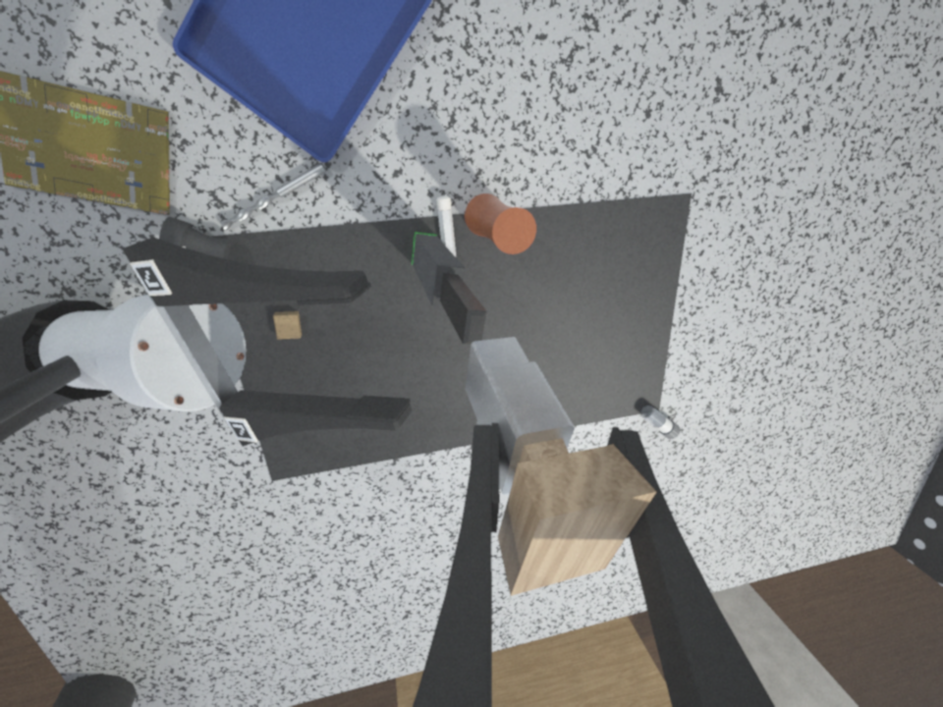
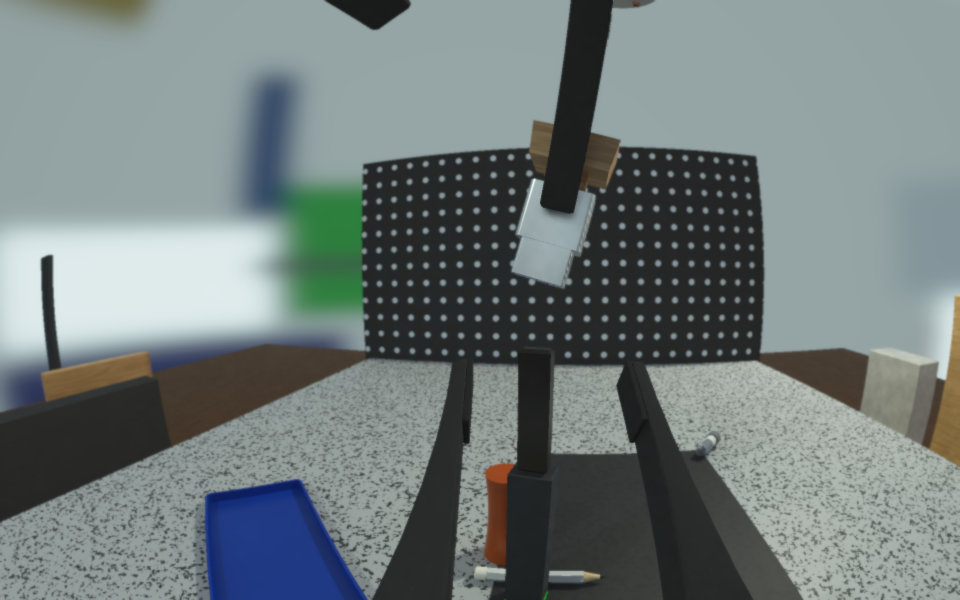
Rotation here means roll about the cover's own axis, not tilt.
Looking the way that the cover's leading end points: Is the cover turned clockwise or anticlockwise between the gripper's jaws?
clockwise
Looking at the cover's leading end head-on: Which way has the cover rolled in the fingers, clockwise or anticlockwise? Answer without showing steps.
anticlockwise
